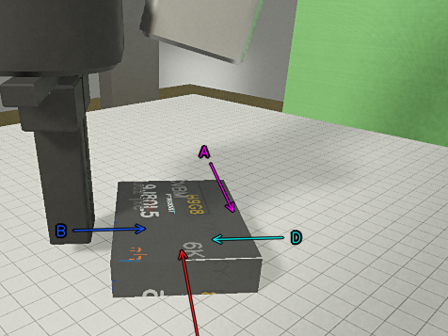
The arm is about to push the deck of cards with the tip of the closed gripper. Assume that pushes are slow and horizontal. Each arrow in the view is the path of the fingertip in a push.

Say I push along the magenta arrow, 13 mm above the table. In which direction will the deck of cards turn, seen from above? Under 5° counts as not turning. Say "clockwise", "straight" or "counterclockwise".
clockwise
